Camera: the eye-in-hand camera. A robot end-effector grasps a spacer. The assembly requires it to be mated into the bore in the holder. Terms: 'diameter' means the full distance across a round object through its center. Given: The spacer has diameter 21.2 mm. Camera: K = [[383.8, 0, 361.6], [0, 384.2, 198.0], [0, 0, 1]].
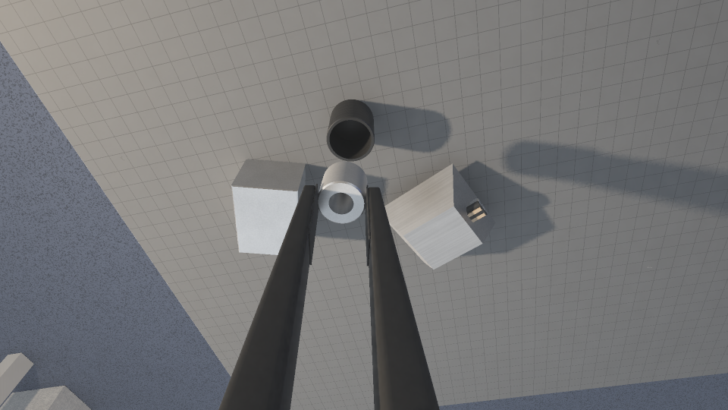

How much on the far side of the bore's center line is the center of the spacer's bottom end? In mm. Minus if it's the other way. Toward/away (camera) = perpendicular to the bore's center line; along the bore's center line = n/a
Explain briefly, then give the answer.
Leading end at [345, 181], bore at [350, 140]
Gap along the axis ≈ 34.2 mm
Pushed straight in, it lands at [347, 150]
Its miss has a component of 10.8 px to the far side
Scale that way ≈ 1.67 px/mm
Offset = 10.8 / 1.67 = 6.5 mm
Answer: 6.5
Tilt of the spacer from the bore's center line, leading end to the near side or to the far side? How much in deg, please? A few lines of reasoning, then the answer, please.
If it were straight, the spacer would be seen about 30° from end-on
It's seen about 27° from end-on
Its back end leans 30 - 27 = 3° to the near side, so its leading end points to the far side
Answer: 3° to the far side
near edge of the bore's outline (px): [352, 120]
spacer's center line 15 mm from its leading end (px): [342, 196]
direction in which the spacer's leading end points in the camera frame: [0.05, -0.49, 0.87]
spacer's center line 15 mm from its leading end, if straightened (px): [343, 198]
